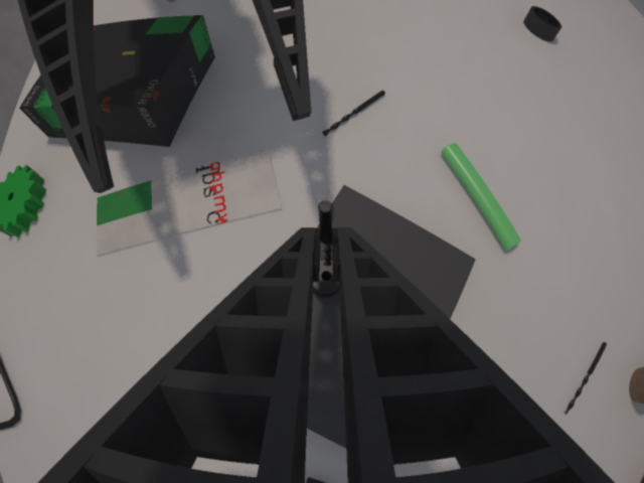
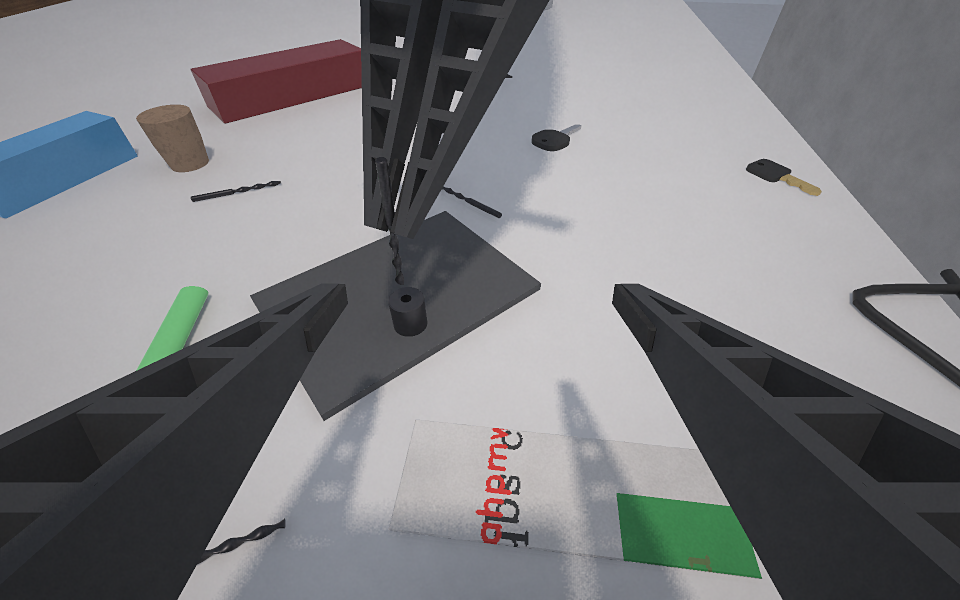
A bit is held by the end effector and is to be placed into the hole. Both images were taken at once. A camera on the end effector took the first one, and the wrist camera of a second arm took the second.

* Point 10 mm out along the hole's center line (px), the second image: [402, 279]
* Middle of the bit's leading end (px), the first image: [327, 264]
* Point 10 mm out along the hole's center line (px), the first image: [327, 270]
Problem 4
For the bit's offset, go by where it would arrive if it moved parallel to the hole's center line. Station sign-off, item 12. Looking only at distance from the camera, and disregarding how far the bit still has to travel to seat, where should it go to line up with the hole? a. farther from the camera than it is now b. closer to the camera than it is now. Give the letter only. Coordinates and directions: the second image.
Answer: a
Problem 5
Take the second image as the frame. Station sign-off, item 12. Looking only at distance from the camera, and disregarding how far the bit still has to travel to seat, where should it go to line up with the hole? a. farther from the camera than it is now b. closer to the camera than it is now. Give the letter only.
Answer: a
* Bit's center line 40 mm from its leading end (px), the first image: [325, 221]
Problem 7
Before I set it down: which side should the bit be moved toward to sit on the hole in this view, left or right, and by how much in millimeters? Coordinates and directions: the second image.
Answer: Right, 1 millimeter
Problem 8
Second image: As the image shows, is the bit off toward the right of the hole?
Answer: No
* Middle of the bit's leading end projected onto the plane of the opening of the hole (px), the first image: [326, 270]
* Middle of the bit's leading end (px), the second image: [400, 283]
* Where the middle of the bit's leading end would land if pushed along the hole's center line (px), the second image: [403, 302]
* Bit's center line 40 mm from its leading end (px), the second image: [385, 187]
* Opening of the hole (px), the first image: [326, 275]
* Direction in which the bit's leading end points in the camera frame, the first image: [0.01, 0.33, 0.94]
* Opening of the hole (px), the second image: [406, 298]
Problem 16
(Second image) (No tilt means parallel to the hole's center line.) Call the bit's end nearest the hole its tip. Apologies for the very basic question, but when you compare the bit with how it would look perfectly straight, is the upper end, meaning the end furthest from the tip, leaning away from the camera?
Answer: No
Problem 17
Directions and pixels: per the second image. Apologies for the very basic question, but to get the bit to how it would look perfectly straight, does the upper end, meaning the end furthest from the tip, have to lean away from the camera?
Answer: Yes
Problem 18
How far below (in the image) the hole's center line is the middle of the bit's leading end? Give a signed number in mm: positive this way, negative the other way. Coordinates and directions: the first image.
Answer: -2
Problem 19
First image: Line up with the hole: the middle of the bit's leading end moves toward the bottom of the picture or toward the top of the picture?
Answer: Down
